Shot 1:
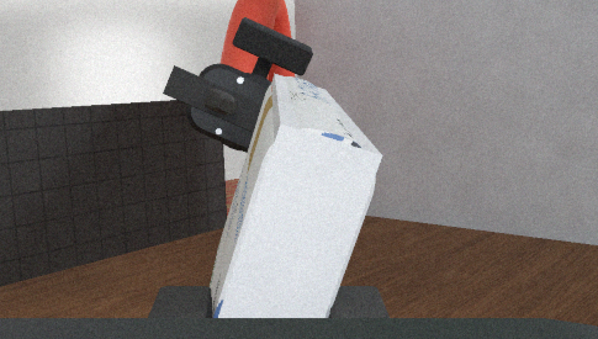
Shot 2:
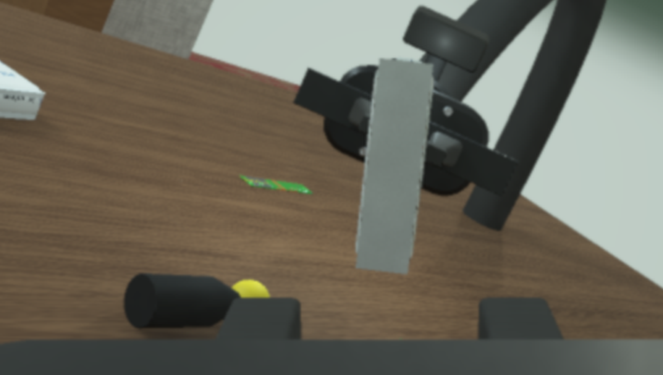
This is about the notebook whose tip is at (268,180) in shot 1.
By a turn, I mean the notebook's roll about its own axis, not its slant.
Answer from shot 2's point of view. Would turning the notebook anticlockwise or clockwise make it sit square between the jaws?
clockwise
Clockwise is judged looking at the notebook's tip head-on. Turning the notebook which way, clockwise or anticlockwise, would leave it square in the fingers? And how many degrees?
17° clockwise
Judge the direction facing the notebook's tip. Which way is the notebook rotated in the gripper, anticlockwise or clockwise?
anticlockwise
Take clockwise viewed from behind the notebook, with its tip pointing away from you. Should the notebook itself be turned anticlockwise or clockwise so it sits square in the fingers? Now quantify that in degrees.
17° anticlockwise
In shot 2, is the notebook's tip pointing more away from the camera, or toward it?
toward
